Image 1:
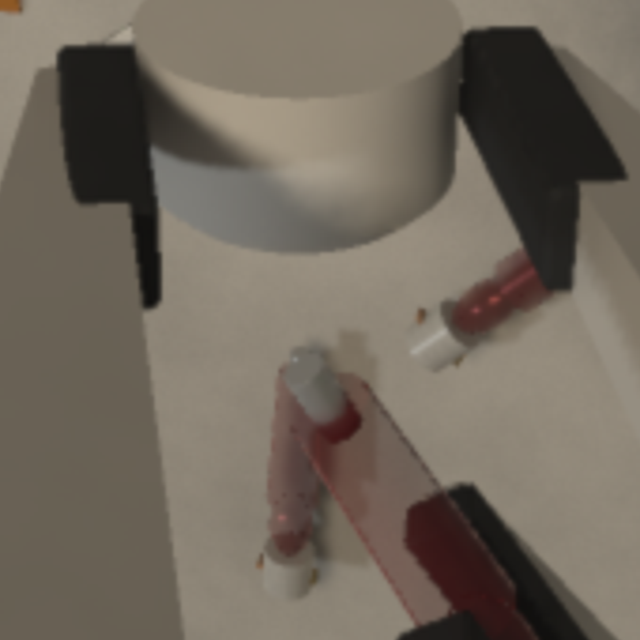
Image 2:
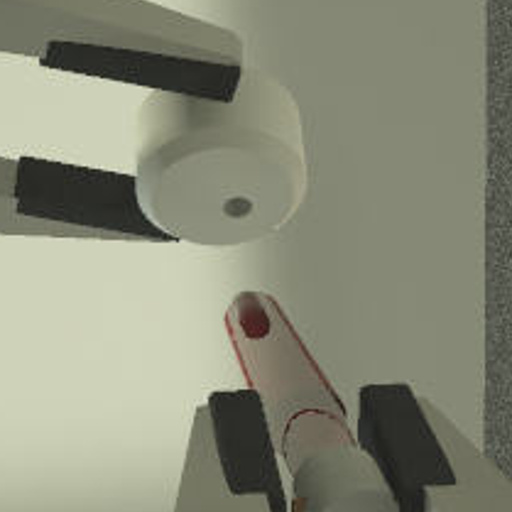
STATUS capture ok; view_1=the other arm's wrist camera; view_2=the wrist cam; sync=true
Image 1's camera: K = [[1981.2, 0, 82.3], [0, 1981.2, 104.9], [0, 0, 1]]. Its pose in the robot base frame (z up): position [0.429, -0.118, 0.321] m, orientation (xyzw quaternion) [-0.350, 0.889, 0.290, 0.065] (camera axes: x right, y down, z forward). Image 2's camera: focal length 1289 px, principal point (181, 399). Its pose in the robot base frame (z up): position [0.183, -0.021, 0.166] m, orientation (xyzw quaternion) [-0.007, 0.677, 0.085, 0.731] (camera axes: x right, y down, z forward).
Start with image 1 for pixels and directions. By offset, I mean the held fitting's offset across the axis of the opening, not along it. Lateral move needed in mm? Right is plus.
-2.8 mm

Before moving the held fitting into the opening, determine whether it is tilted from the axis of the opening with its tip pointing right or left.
Left

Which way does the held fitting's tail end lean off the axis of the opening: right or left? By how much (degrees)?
Right, 28°

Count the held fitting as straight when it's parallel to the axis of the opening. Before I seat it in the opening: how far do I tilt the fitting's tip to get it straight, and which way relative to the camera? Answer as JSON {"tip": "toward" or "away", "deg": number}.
{"tip": "away", "deg": 6}

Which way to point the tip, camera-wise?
Away from the camera.

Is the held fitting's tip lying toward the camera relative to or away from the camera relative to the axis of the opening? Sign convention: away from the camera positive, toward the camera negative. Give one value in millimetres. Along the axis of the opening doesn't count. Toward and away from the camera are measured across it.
-0.6

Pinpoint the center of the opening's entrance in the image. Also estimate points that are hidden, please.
(274, 167)

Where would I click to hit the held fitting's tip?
(303, 369)

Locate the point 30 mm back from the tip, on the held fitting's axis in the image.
(438, 567)

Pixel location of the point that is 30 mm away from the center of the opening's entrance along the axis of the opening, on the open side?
(273, 433)

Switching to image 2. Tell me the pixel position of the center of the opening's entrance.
(237, 207)

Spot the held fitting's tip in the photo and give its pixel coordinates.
(245, 302)

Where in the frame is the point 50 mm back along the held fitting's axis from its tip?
(333, 478)

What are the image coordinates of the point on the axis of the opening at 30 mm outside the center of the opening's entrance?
(249, 357)

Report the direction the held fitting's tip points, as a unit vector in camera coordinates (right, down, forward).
[-0.17, -0.48, 0.86]

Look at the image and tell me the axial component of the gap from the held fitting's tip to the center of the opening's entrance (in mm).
21.8 mm

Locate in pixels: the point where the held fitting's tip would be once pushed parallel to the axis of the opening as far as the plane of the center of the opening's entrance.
(236, 195)

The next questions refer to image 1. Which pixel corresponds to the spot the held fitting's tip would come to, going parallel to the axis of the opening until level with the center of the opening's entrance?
(305, 170)
